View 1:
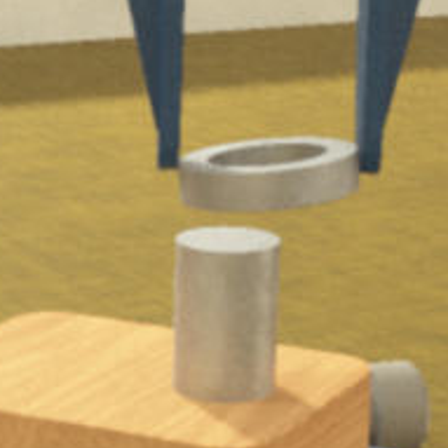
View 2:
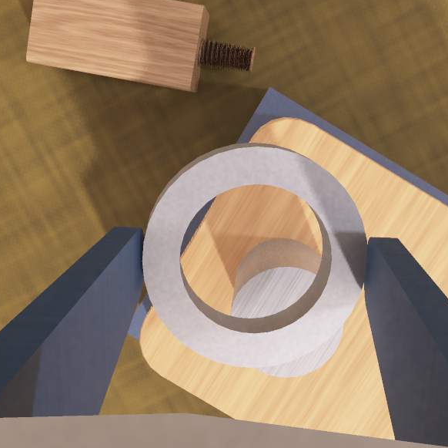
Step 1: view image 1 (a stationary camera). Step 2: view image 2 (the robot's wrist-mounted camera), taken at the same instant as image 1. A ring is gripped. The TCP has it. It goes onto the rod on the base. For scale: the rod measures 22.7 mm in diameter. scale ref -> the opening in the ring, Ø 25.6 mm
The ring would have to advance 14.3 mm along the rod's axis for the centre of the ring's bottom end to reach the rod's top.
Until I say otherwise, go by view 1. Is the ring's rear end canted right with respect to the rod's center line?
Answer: No

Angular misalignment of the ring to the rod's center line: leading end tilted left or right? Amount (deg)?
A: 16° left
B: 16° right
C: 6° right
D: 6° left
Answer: C

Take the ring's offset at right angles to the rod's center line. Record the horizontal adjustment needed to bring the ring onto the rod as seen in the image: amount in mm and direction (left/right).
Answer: 8.8 mm left

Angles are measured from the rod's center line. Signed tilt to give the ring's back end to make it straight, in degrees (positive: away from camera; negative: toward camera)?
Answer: -2°

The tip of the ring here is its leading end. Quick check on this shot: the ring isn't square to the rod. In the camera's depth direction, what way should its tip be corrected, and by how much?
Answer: Away from the camera, 2°

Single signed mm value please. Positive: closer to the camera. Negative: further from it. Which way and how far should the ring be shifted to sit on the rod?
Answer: -16.6

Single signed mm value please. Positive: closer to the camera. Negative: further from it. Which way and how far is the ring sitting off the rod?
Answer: 16.6

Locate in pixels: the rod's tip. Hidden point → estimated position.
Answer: (228, 239)

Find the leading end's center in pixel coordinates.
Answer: (270, 193)

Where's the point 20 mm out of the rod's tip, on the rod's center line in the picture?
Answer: (230, 149)

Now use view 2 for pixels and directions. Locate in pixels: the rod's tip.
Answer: (286, 322)

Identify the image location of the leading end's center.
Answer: (251, 249)

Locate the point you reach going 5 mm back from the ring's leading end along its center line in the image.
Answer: (254, 255)

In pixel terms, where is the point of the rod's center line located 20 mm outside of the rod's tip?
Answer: (290, 354)

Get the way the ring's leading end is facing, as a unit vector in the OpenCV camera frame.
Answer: [-0.07, -0.18, 0.98]

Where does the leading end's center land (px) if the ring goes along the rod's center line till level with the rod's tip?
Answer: (252, 235)

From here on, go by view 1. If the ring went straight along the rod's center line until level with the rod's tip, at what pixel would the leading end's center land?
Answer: (268, 259)

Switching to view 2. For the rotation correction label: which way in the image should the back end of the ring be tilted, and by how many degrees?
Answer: Left, 6°

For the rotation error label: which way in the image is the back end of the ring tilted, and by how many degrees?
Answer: Right, 6°
